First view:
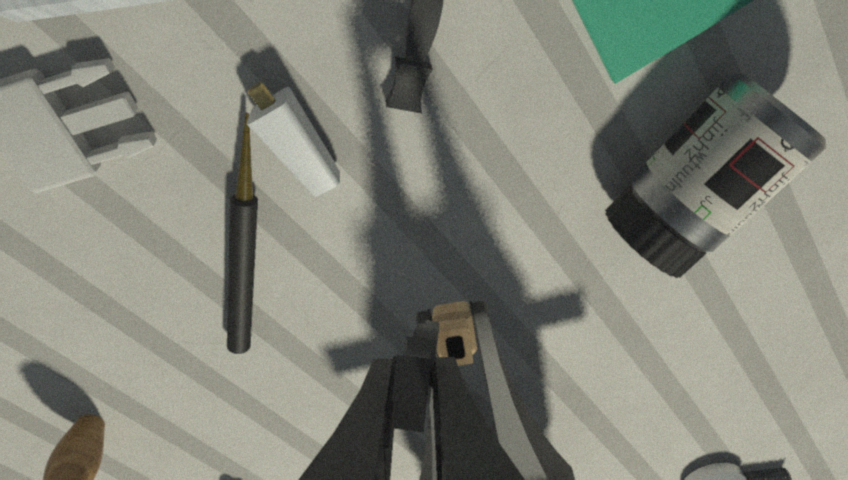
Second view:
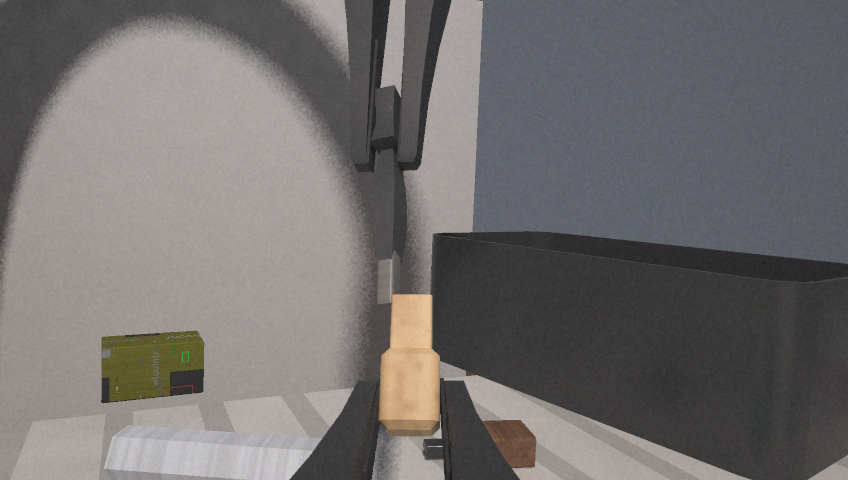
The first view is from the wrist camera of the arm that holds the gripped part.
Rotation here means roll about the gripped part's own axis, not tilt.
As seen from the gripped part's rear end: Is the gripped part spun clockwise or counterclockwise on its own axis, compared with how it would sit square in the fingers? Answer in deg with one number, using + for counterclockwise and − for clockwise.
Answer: -8
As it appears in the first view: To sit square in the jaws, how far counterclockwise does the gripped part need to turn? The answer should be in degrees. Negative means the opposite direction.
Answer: 8
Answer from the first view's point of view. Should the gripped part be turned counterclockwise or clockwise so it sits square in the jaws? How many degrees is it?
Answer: 8° counterclockwise
